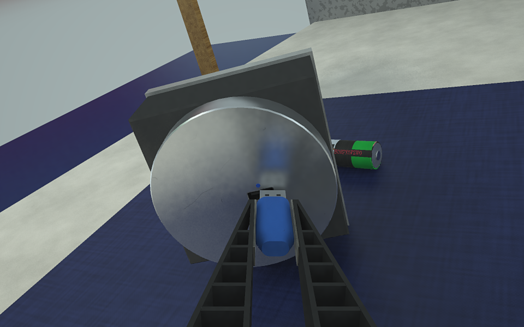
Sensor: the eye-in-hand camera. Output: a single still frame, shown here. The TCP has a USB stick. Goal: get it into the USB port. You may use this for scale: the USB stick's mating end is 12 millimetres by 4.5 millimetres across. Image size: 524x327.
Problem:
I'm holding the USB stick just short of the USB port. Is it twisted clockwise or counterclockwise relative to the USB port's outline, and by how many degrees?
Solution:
Clockwise, 14.8 degrees.
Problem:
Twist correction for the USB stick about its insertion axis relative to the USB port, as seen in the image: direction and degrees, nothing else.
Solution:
counterclockwise 14.8°
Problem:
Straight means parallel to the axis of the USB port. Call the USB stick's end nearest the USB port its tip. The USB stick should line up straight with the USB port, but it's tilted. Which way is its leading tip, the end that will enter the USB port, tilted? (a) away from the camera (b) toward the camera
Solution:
a
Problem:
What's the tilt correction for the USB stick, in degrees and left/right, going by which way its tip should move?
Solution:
1.8° right
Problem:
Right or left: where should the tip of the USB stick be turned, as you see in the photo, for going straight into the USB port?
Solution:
right
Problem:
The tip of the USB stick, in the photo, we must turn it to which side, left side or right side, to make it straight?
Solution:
right
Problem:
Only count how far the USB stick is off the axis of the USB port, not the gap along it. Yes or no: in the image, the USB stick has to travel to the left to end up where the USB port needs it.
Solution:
Yes
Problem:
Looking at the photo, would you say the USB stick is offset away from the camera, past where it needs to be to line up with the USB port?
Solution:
No
